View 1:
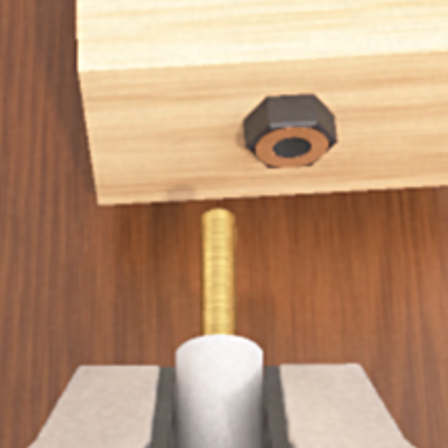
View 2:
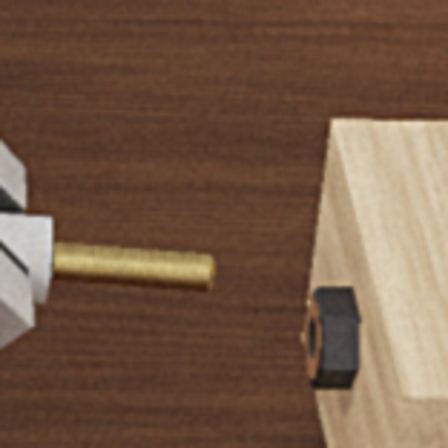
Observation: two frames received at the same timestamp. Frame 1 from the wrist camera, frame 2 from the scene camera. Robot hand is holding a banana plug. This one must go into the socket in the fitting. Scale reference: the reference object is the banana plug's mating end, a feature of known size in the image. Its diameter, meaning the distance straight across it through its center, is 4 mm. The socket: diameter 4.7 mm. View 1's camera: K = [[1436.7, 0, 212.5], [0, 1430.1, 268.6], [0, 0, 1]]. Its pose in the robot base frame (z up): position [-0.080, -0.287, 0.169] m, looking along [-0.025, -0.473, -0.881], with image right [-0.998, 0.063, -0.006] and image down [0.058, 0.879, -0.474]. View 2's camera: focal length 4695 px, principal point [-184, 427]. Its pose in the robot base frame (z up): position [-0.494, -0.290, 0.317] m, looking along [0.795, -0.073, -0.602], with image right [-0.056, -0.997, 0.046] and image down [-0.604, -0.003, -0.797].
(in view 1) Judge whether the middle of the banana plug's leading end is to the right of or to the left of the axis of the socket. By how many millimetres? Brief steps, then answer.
Leading end at [218, 215], socket at [291, 147]
Gap along the axis ≈ 9.7 mm
Pushed straight in, it lands at [212, 144]
Its miss has a component of 78.5 px to the left
Scale that way ≈ 8.52 px/mm
Offset = 78.5 / 8.52 = 9.2 mm
=> left, 9.2 mm

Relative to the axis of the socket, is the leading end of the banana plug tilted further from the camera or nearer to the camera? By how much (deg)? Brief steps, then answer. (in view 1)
If it were straight, the banana plug would be seen about 60° from end-on
It's seen about 57° from end-on
Its rear end leans 60 - 57 = 3° nearer to the camera, so its leading end points further from the camera
=> further, 3°

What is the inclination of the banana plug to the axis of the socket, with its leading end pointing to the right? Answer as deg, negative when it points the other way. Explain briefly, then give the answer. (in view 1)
Leading end at [218, 215]
20 mm back along its center line: [219, 372]
If it were straight, that would be at [230, 375]
The difference has a component of 10.3 px to the left
At about 9.36 px/mm, that's 10.3 / 9.36 = 1.1 mm
Its rear end leans asin(1.1 / 20) = 3° that way, so its leading end points to the right
=> 3

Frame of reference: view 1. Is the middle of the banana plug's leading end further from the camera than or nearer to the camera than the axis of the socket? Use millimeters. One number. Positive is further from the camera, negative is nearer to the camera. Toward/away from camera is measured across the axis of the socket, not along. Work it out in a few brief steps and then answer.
View 1: leading end at [218, 215], socket at [291, 147]
View 2: leading end at [213, 273], socket at [312, 338]
Let g be the gap along the axis, d the offset away from view 1's camera, and s the offset to the right in view 1
s ≈ -9.2 mm
In view 1 it looks 6.7 mm out along the axis: 0.84 g + 0.54 d + 0.02 s = 6.7
In view 2 it looks -6.8 mm across the axis (down is positive): 0.85 d + 0.53 s = -6.8
Solving: g = 9.7 mm, d = -2.3 mm
=> -2.3
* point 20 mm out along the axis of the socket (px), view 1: [307, 297]
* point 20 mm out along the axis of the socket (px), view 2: [125, 337]
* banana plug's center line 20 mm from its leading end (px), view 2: [28, 259]
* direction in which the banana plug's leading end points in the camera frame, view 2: [1.00, 0.07, 0.05]
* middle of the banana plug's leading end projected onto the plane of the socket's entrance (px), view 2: [302, 274]
